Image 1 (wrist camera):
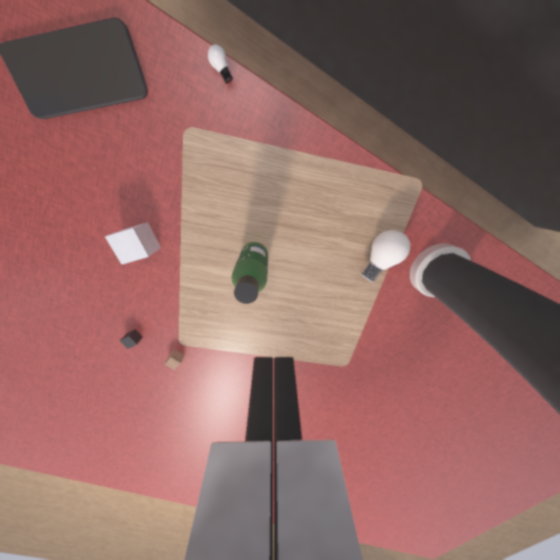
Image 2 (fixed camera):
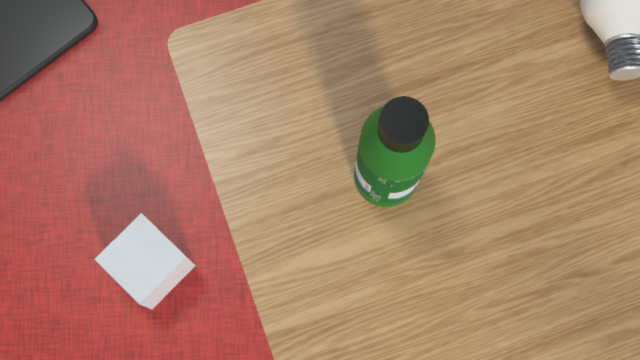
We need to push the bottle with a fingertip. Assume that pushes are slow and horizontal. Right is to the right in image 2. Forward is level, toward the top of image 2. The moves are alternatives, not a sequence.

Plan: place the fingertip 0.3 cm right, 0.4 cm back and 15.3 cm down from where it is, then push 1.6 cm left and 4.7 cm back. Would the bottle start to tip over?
Yes

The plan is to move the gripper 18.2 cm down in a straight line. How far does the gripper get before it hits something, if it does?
All the way

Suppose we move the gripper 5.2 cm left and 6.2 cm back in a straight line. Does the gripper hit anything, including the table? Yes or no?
No
